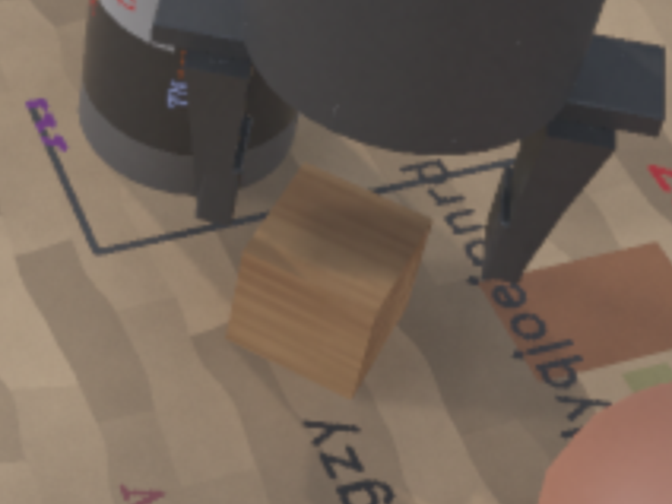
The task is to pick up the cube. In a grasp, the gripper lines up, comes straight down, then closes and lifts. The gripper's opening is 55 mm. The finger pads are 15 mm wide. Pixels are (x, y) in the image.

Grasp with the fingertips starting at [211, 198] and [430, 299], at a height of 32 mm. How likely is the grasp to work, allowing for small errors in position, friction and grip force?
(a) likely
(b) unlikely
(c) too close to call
c
